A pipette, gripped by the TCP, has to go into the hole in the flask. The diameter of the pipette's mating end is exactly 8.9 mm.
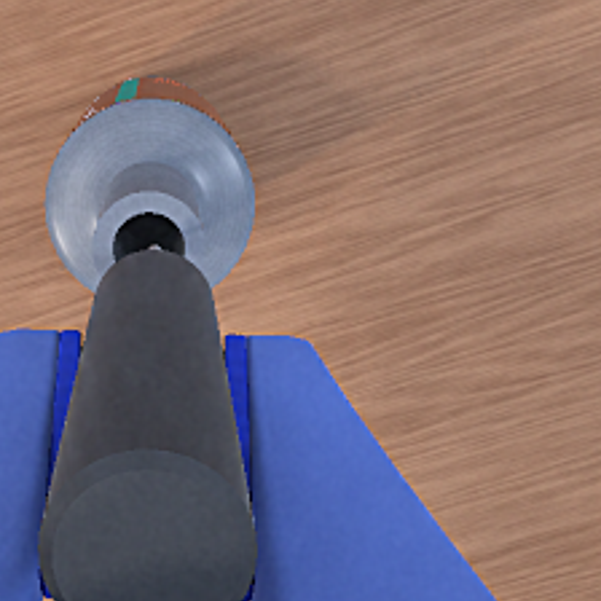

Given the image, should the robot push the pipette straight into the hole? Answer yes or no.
No. Shift the pipette 0.0009 m left. Then push it straight in.

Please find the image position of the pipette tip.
x=155, y=250

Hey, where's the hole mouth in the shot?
x=149, y=248

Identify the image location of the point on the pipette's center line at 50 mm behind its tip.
x=152, y=343

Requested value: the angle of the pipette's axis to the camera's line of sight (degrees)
11 deg

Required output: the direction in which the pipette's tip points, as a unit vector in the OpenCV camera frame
[0.02, -0.29, 0.96]

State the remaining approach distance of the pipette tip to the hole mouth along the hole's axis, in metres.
Unclear when looking along the axis: roughly 0.0000 to 0.0150 m. A side view would settle it.

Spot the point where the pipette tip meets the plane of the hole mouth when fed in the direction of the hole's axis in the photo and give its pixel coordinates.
x=155, y=246

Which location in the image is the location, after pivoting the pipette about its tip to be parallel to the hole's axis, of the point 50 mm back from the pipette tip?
x=155, y=342
